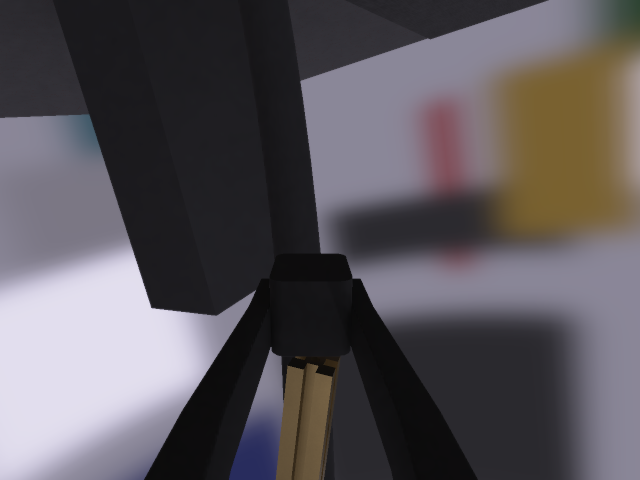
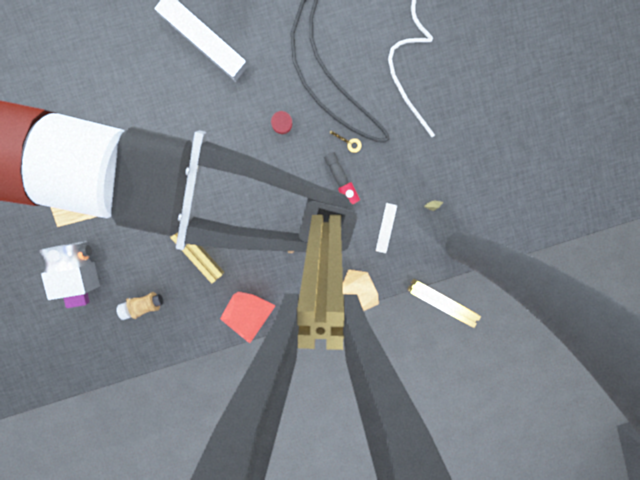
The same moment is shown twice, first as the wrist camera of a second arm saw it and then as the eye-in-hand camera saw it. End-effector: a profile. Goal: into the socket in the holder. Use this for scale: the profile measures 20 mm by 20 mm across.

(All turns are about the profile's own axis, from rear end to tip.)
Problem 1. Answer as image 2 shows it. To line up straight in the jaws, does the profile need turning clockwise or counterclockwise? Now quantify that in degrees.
0°

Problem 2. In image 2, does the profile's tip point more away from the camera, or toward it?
Away
